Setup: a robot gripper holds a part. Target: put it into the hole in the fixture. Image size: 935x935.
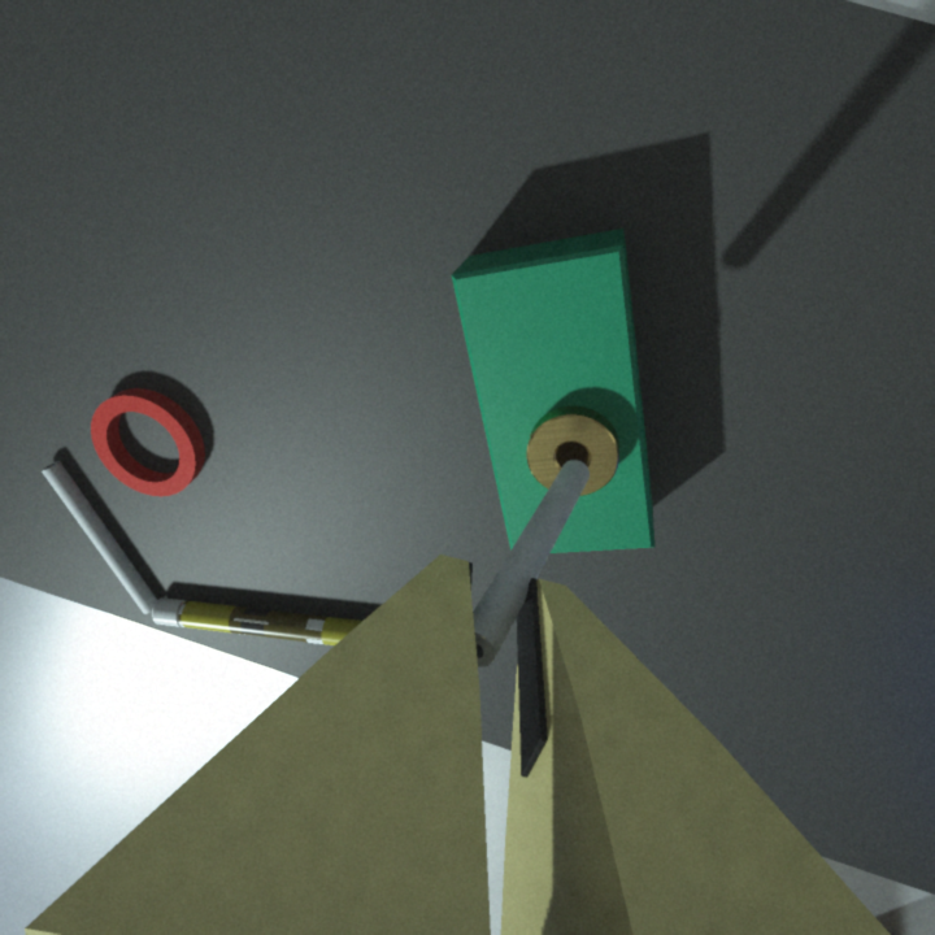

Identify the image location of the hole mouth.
[572, 457]
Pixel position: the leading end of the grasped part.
[575, 473]
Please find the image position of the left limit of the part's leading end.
[561, 469]
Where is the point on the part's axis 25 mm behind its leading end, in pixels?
[543, 529]
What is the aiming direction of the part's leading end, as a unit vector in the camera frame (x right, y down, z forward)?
[0.37, -0.41, 0.83]
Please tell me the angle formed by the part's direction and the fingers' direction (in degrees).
20
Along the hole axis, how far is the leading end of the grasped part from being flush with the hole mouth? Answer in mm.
12.5 mm
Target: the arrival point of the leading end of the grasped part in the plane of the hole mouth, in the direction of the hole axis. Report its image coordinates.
[579, 446]
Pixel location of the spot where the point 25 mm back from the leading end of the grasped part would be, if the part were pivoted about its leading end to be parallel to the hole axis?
[566, 538]
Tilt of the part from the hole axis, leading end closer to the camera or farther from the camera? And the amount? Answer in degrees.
2° farther
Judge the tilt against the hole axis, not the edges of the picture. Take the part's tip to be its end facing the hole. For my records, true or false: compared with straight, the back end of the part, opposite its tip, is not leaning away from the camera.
True
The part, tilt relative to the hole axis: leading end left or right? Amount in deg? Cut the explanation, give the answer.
10° right
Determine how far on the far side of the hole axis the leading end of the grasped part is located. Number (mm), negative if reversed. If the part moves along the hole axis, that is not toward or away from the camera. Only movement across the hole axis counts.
-3.0
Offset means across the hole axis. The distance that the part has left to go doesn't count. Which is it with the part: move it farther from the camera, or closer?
Move it farther from the camera, 3.0 mm.
